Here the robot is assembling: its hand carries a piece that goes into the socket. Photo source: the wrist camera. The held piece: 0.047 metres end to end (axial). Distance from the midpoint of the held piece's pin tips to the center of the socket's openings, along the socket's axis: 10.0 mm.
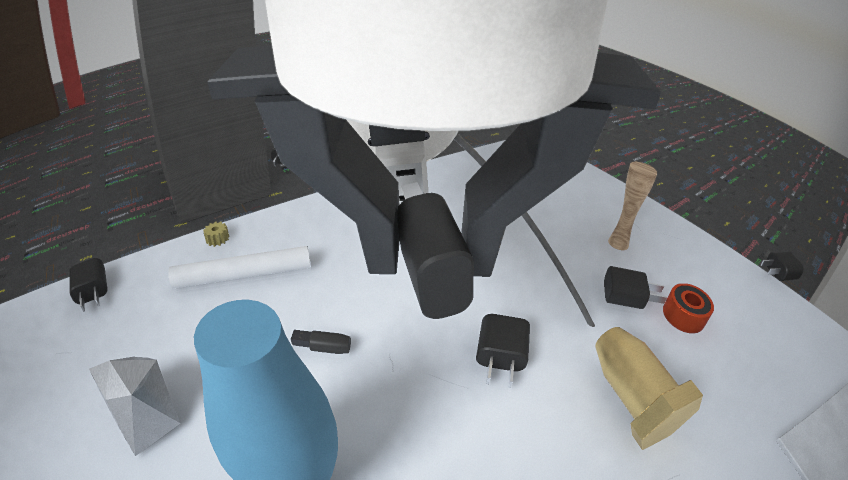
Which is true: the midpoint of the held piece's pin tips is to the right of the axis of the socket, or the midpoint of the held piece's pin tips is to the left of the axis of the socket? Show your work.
Tip at [410, 198], socket at [407, 185]
Gap along the axis ≈ 10.0 mm
Pushed straight in, it lands at [408, 182]
Its miss has a component of 2.0 px to the right
Scale that way ≈ 2.51 px/mm
Offset = 2.0 / 2.51 = 0.8 mm
=> right
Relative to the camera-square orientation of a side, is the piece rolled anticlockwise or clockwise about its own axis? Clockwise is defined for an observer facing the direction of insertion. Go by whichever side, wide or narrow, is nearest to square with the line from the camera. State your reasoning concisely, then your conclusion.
Across its tip, its midline runs from [402, 199] to [418, 196]
Square to the camera, that would run from [403, 201] to [418, 194]
So it's rolled about 11° clockwise
=> clockwise
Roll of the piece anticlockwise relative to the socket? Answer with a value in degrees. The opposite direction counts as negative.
1
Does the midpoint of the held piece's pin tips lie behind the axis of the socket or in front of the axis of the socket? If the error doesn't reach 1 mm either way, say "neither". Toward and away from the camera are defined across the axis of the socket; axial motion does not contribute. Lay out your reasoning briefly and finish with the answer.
Tip at [410, 198], socket at [407, 185]
Gap along the axis ≈ 10.0 mm
Pushed straight in, it lands at [408, 182]
Its miss has a component of 2.9 px toward the viewer
Scale that way ≈ 1.98 px/mm
Offset = 2.9 / 1.98 = 1.5 mm
=> in front
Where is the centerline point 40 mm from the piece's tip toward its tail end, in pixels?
[441, 273]
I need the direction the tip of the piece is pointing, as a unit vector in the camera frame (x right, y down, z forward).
[-0.26, -0.67, 0.70]
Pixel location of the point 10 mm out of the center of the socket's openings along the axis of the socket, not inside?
[409, 201]
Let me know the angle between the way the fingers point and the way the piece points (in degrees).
88 degrees
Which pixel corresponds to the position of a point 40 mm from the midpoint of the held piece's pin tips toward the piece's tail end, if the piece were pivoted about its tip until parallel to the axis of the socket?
[420, 277]
